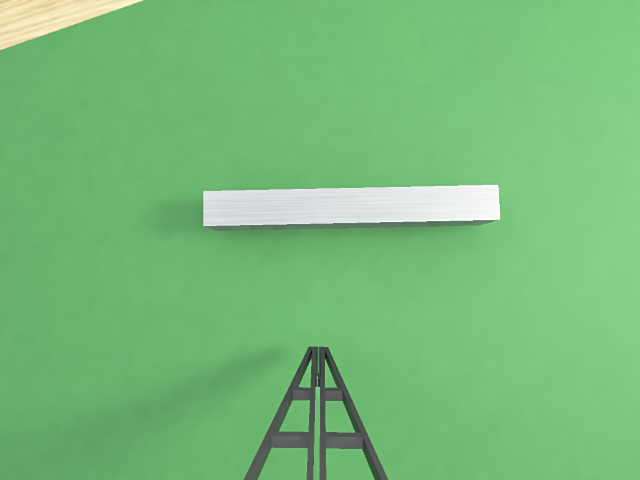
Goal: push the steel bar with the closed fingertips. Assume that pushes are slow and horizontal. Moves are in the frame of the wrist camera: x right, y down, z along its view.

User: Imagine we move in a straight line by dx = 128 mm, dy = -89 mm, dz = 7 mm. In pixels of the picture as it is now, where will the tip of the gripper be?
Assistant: (580, 165)

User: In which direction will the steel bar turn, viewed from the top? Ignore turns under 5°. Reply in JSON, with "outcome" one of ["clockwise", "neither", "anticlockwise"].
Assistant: {"outcome": "neither"}
